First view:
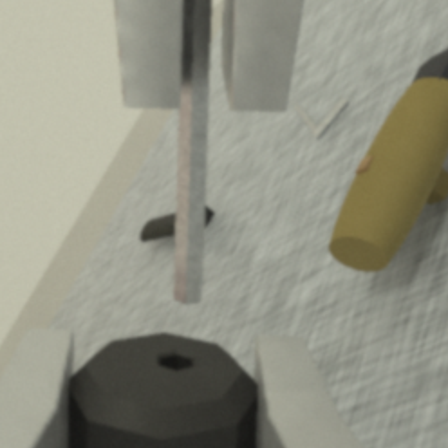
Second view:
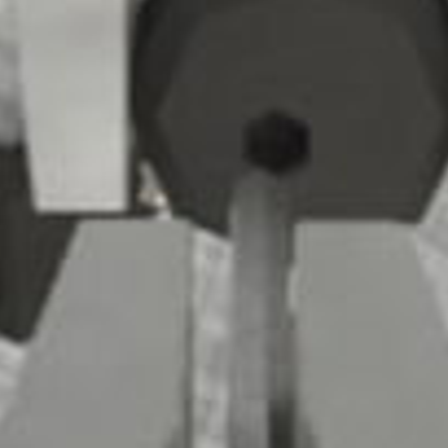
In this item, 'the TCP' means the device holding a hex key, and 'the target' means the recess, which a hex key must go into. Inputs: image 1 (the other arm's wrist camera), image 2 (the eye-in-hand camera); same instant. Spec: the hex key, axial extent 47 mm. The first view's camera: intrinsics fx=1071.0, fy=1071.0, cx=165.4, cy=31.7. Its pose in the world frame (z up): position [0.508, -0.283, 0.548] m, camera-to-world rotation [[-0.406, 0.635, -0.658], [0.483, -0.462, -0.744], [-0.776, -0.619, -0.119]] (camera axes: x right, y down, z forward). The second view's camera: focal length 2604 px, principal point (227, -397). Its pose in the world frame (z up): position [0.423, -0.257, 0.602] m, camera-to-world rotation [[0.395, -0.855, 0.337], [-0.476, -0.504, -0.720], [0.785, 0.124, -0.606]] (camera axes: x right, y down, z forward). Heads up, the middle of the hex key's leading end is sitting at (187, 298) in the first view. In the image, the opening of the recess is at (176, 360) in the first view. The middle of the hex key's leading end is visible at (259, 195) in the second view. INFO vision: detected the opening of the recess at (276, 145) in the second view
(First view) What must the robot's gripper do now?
Twist the hex key 10° counterclockwise, as seen from its back end. Shift the hex key 1.1 mm left. Then guide it straight in.
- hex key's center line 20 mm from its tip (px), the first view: (193, 129)
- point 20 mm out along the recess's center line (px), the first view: (181, 195)
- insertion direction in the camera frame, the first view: [-0.03, 0.98, 0.18]
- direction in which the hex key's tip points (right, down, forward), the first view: [-0.03, 0.98, 0.18]
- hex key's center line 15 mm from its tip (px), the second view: (259, 316)
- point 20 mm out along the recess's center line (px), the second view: (279, 297)
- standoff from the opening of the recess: 7.8 mm
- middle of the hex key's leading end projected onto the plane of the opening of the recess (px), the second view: (259, 141)
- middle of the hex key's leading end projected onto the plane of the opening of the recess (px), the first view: (186, 361)
